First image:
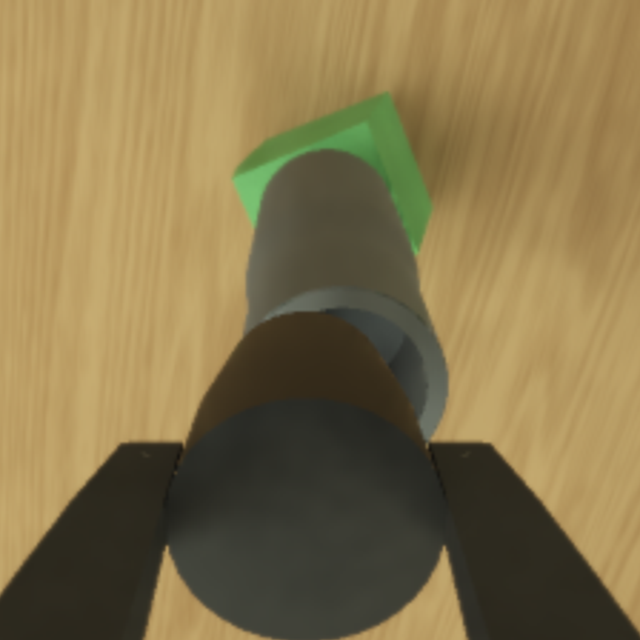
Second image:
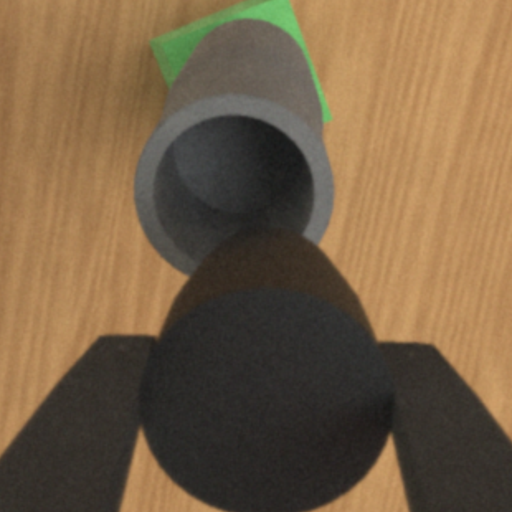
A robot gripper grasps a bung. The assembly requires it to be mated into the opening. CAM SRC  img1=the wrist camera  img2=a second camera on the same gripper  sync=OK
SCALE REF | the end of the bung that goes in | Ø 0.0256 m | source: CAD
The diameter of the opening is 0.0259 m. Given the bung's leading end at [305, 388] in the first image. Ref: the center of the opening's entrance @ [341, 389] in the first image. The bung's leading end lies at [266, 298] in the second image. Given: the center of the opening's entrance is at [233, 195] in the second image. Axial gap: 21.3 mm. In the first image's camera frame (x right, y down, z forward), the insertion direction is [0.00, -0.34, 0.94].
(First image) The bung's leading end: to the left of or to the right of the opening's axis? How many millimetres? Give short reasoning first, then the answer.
Leading end at [305, 388], opening at [341, 389]
Gap along the axis ≈ 21.3 mm
Pushed straight in, it lands at [305, 333]
Its miss has a component of 34.1 px to the left
Scale that way ≈ 6.73 px/mm
Offset = 34.1 / 6.73 = 5.1 mm
Answer: left, 5.1 mm

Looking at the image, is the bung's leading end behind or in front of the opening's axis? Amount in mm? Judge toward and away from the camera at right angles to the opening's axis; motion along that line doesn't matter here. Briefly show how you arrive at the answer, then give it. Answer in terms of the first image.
The first image: leading end at [305, 388], opening at [341, 389]
The second image: leading end at [266, 298], opening at [233, 195]
Let g be the gap along the axis, d the offset away from the first image's camera, and s the offset to the right in the first image
s ≈ -5.1 mm
In the first image it looks -0.5 mm out along the axis: 0.38 g + 0.92 d + 0.04 s = -0.5
In the second image it looks 13.7 mm out along the axis: 0.27 g - 0.95 d + 0.15 s = 13.7
Solving: g = 21.4 mm, d = -9.2 mm
Answer: in front, 9.2 mm
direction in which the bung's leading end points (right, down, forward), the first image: [0.00, -0.36, 0.93]
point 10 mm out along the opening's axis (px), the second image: [231, 213]
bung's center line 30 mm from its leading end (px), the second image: [266, 395]
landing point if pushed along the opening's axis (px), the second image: [266, 248]

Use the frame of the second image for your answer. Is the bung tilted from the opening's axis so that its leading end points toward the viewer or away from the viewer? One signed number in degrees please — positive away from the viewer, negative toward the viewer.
1

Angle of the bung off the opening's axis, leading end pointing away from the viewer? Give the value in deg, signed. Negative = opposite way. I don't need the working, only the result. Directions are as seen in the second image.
1

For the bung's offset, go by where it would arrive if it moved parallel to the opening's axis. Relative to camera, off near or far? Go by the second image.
Far

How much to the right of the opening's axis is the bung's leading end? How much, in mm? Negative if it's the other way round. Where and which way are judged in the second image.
5.8

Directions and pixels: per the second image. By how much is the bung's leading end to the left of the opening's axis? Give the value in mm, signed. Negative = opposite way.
-5.8
